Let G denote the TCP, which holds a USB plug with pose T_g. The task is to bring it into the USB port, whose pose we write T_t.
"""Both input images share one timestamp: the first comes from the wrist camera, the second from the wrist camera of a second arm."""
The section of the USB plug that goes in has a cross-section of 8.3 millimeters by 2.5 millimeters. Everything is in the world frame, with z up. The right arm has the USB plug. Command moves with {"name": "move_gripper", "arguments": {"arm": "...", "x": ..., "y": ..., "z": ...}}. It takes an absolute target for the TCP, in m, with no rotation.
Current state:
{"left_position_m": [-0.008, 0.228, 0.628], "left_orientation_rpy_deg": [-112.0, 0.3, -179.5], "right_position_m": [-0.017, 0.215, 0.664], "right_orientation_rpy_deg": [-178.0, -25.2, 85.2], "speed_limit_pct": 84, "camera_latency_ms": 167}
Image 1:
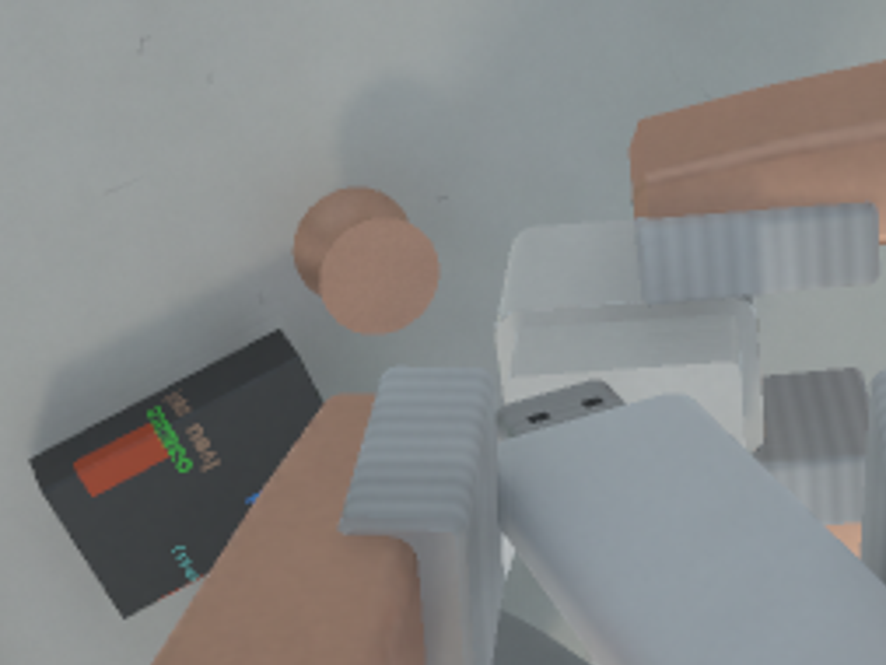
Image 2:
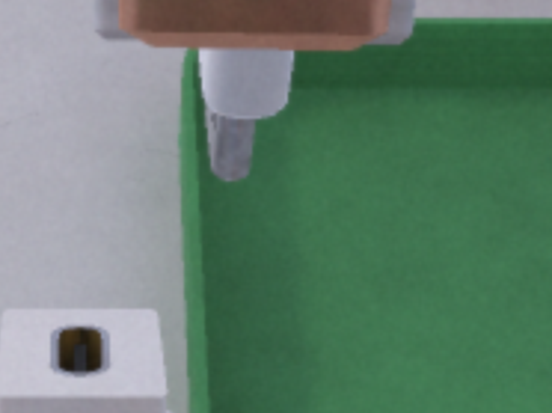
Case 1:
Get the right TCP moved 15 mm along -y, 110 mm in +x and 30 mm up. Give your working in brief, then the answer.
Now at [-0.017, 0.215, 0.664]
Move by [0.110, -0.015, 0.030]
x: -0.017 + 0.110 = 0.093
y: 0.215 - 0.015 = 0.200
z: 0.664 + 0.030 = 0.694
Answer: {"name": "move_gripper", "arguments": {"arm": "right", "x": 0.093, "y": 0.200, "z": 0.694}}
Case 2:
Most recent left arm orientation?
[-112.0, 0.3, -179.5]
